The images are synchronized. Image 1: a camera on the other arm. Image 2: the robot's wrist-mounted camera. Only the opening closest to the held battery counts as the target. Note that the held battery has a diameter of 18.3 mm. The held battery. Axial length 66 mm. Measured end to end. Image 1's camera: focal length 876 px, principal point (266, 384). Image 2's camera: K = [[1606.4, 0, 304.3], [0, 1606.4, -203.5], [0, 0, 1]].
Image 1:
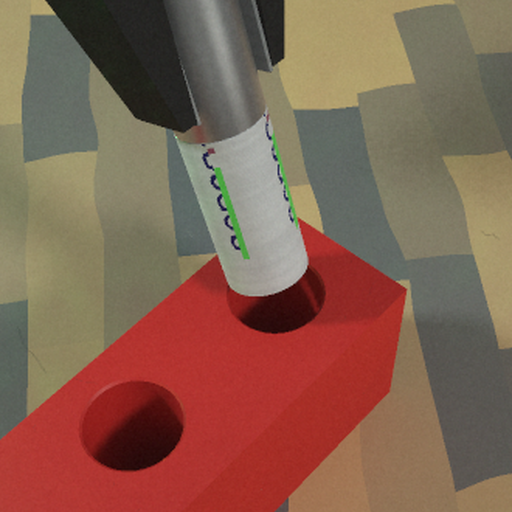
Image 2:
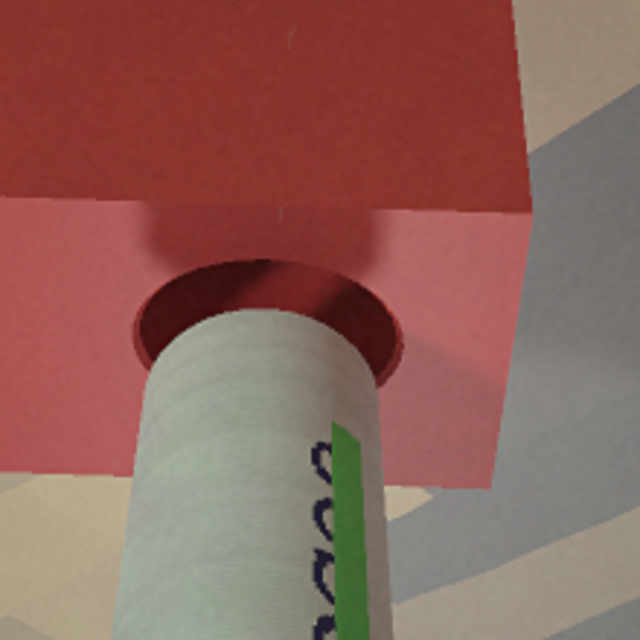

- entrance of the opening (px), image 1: (275, 292)
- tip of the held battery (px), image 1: (267, 269)
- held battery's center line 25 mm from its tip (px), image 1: (237, 172)
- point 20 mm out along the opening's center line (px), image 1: (273, 233)
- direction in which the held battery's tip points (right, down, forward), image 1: [0.24, 0.68, 0.69]
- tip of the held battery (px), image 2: (261, 403)
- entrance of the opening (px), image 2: (267, 342)
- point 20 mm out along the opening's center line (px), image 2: (253, 587)
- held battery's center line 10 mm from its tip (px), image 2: (257, 500)
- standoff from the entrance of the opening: 7 mm
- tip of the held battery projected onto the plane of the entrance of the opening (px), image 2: (265, 328)
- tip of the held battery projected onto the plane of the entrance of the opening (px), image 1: (268, 288)

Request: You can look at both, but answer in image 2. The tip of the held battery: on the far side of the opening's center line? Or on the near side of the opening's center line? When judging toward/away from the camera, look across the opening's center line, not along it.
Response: near side

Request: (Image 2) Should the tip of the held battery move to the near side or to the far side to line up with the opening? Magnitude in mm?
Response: 2 mm to the far side

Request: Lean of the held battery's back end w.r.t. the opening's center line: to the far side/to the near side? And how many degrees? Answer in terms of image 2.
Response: 18.0 degrees to the near side

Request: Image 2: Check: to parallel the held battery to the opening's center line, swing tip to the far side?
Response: no

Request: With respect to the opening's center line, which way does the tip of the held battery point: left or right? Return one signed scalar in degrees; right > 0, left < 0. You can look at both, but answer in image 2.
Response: -0.9

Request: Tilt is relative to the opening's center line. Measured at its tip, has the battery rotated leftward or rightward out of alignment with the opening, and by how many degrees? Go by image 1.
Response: Rightward, 11.7°
